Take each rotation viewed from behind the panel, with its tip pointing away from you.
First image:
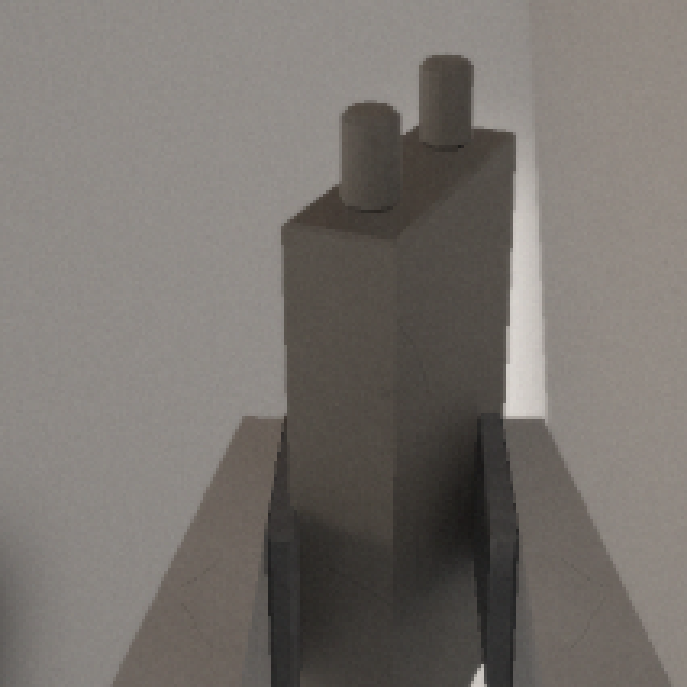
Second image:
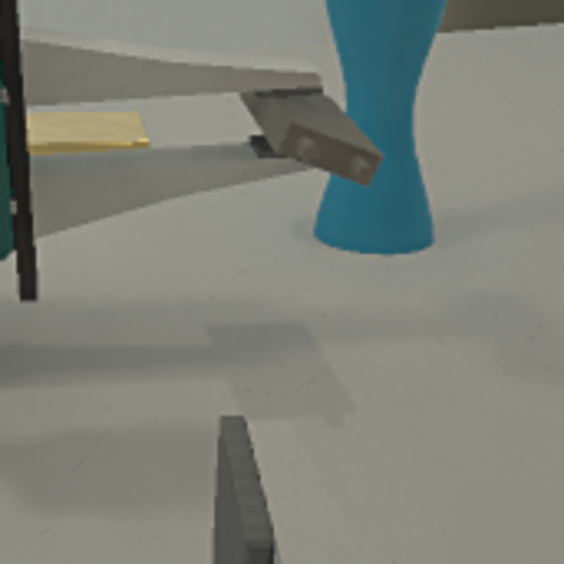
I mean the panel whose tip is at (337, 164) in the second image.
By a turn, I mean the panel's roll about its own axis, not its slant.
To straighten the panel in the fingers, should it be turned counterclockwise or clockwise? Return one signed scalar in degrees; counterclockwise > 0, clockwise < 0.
-24

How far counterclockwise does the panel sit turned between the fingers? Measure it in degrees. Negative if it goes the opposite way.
24
